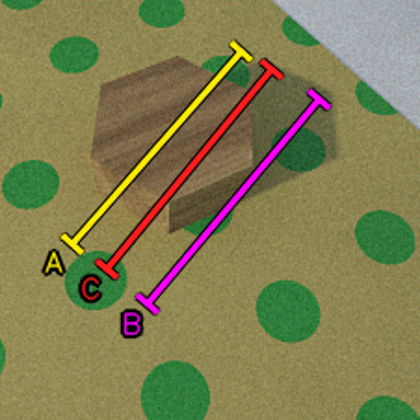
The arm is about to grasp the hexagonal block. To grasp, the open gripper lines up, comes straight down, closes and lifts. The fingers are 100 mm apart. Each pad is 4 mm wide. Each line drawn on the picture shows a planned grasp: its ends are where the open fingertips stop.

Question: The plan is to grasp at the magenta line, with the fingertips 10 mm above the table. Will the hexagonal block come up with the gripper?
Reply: No
